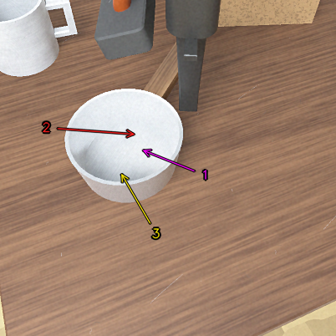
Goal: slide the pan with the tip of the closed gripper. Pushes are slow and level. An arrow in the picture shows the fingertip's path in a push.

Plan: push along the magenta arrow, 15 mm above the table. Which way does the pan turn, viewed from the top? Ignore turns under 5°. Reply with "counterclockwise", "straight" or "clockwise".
straight
